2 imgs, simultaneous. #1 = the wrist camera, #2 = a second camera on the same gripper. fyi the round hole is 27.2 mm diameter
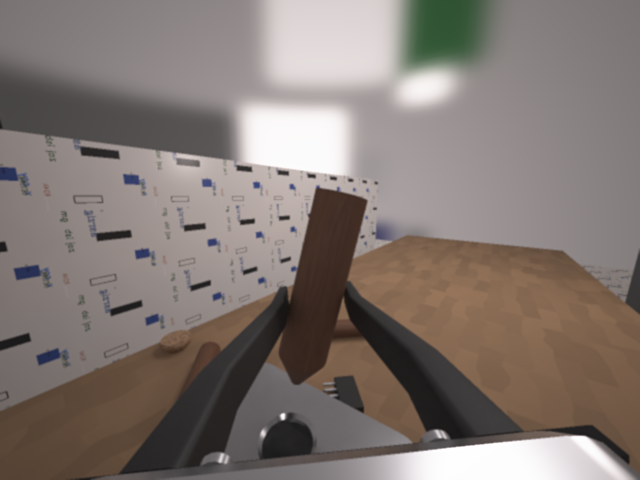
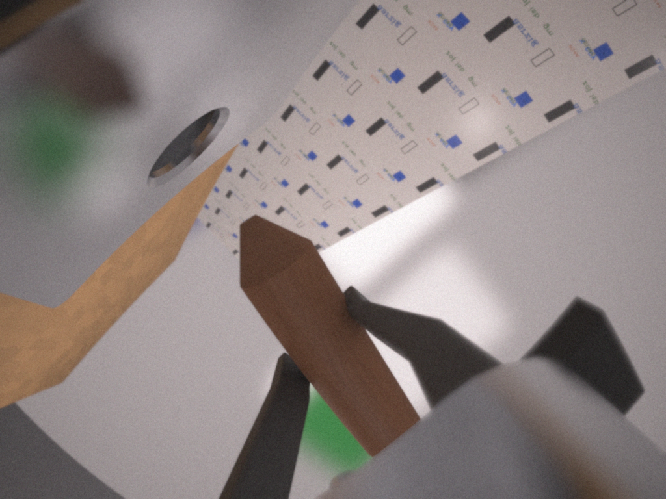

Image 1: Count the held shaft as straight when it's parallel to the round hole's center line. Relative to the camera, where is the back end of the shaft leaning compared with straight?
Away from the camera
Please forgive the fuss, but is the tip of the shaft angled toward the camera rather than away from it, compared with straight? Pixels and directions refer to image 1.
Yes
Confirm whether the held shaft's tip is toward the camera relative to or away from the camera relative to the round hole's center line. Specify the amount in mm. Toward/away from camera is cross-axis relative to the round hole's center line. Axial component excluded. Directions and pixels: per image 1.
away, 10 mm
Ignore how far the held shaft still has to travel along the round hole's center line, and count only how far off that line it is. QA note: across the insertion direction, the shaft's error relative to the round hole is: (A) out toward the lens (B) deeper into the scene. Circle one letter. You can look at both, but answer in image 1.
B
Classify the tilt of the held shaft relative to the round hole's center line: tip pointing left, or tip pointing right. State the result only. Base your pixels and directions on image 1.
left
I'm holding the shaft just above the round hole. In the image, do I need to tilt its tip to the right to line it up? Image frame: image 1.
Yes
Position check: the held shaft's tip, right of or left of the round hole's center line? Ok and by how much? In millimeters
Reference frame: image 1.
right, 5 mm
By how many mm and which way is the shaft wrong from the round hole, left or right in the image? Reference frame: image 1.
5 mm right
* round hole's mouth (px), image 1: [287, 439]
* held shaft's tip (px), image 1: [296, 381]
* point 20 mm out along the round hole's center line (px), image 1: [286, 408]
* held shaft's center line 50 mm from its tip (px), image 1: [316, 297]
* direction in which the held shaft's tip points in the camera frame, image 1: [-0.23, 0.97, 0.11]
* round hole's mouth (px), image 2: [189, 148]
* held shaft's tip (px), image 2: [247, 219]
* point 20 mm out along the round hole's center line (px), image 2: [236, 197]
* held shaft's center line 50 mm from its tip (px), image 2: [327, 342]
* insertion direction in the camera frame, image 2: [-0.68, -0.70, -0.20]
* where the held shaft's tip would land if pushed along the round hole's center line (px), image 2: [190, 160]
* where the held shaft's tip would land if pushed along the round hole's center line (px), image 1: [297, 420]
